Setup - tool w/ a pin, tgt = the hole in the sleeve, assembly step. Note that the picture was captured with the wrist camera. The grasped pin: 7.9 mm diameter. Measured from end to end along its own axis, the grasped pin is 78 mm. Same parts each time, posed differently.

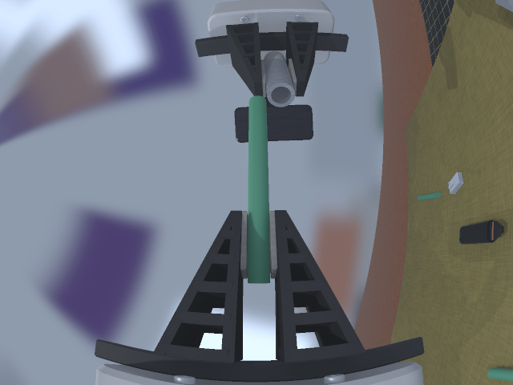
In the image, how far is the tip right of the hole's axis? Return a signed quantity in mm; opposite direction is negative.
-11.1
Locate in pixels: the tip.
(257, 101)
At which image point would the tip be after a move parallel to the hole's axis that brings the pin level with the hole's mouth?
(257, 97)
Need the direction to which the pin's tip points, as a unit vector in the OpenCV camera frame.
[0.00, -0.94, 0.33]

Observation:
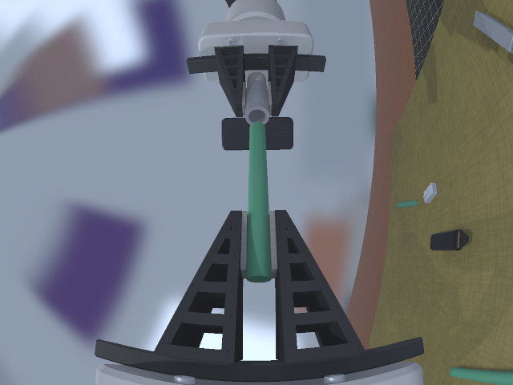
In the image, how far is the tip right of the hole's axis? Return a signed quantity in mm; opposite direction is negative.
0.0
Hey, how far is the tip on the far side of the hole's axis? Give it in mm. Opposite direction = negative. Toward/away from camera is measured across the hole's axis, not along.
0.0
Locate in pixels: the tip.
(257, 127)
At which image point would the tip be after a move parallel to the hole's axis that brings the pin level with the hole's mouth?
(257, 116)
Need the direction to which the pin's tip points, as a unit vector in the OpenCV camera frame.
[0.00, -0.78, 0.62]

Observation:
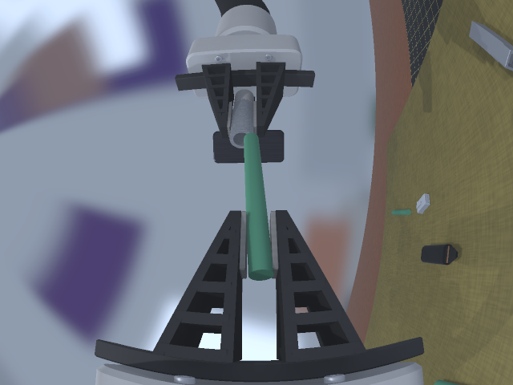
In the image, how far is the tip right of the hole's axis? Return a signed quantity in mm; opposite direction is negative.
+5.1
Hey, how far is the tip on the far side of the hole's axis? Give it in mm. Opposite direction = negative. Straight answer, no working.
-3.2
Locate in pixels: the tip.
(251, 139)
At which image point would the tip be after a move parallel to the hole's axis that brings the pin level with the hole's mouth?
(251, 135)
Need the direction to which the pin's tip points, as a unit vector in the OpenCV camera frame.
[-0.05, -0.69, 0.72]

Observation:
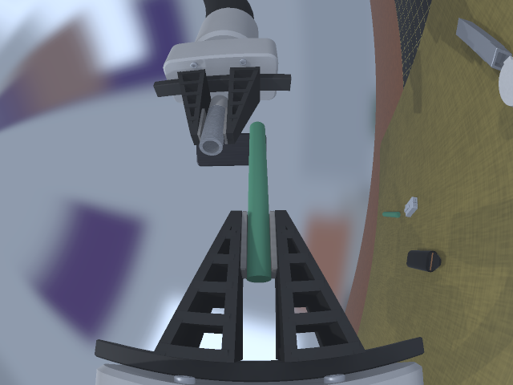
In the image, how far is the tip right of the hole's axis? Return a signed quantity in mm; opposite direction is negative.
+23.9
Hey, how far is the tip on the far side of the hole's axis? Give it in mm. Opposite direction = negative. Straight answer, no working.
-17.2
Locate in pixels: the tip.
(257, 127)
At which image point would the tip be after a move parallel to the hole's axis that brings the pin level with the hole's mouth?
(257, 127)
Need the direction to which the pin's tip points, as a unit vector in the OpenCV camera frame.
[0.00, -0.78, 0.62]

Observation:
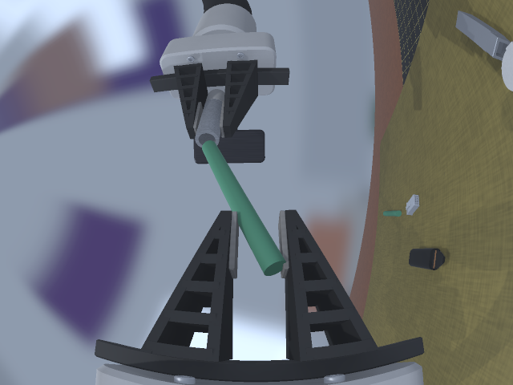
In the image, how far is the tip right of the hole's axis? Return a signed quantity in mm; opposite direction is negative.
+2.0
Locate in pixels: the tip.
(209, 147)
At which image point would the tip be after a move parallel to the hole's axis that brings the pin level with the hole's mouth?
(210, 140)
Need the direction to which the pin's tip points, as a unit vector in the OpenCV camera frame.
[-0.39, -0.61, 0.69]

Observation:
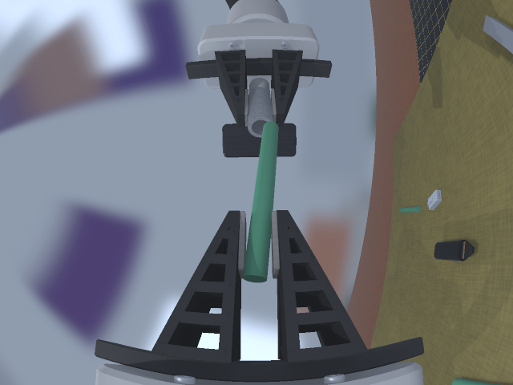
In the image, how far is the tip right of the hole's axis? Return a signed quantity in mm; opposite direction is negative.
+5.2
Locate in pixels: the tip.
(270, 127)
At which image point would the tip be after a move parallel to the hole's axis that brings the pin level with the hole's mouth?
(270, 127)
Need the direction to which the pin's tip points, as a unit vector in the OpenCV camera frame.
[0.11, -0.78, 0.62]

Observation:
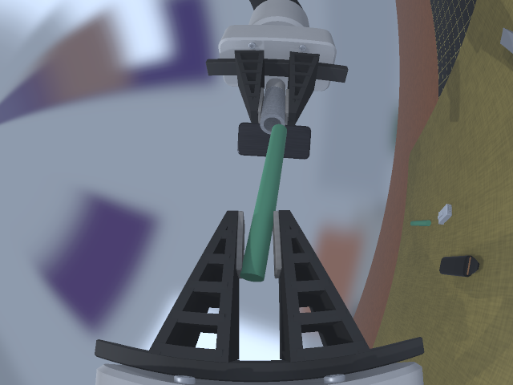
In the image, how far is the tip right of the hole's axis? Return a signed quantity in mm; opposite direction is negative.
+3.9
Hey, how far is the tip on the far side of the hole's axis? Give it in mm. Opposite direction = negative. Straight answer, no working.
-0.1
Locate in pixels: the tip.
(279, 130)
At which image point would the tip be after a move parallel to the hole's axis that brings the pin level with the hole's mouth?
(279, 125)
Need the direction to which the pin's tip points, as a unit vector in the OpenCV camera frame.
[0.18, -0.76, 0.63]

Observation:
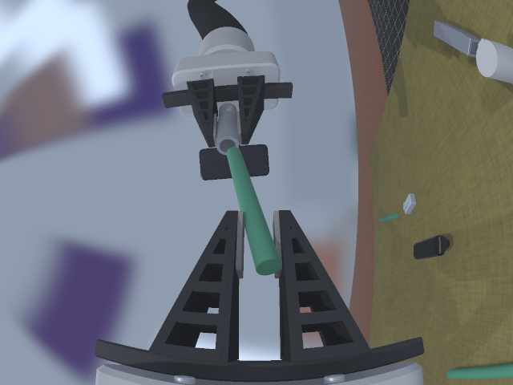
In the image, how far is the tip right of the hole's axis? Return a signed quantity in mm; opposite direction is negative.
+3.4
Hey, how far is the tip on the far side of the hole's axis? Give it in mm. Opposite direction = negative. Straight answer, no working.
-1.3
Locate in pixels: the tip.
(233, 153)
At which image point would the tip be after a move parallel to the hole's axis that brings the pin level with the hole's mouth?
(233, 143)
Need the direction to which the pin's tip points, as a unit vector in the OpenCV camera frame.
[-0.20, -0.56, 0.80]
